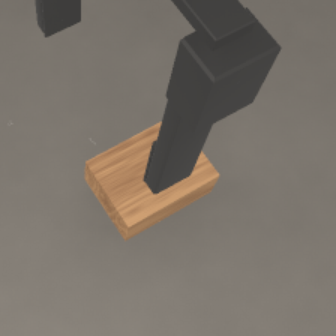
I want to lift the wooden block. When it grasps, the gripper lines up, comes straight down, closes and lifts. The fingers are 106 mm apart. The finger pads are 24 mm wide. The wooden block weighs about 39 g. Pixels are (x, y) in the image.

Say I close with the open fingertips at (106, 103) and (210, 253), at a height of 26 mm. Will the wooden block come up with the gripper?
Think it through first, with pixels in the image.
Way in: clear.
Between the pads: nothing. They close 2 mm short of it.
Answer: No.
